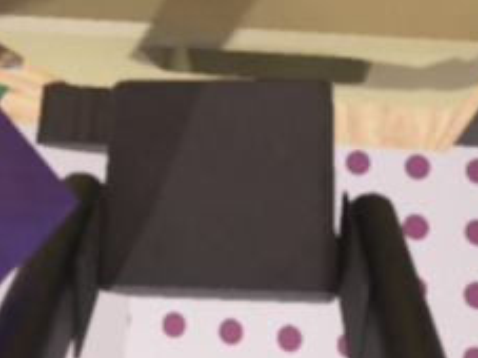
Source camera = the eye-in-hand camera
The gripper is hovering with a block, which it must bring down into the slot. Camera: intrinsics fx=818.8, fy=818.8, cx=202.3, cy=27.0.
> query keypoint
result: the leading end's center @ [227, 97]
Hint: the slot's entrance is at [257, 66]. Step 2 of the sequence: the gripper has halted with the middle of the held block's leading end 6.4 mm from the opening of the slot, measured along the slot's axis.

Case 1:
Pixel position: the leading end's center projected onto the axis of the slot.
[254, 102]
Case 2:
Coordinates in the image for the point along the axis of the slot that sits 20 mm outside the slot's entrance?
[248, 180]
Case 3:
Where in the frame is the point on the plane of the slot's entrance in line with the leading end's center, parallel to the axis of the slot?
[230, 60]
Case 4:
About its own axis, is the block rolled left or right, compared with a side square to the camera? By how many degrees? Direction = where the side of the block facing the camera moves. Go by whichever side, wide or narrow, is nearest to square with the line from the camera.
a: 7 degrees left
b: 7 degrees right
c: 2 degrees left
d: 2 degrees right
a
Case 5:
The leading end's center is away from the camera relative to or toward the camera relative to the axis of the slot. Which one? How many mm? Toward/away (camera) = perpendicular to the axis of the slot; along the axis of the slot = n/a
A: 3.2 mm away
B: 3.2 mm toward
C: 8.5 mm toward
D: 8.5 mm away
B
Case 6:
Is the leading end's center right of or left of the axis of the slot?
Left
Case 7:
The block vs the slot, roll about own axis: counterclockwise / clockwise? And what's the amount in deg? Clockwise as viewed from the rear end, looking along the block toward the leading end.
Counterclockwise, 2 degrees
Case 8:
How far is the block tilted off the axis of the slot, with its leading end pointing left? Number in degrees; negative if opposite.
3
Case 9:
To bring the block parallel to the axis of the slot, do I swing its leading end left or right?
Right
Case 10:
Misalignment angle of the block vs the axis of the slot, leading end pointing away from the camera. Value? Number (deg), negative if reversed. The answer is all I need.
7
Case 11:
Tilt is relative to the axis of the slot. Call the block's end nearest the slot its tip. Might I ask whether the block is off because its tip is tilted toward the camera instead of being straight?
No
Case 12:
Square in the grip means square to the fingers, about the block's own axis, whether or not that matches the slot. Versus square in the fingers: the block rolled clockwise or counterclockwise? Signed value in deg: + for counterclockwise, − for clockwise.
7
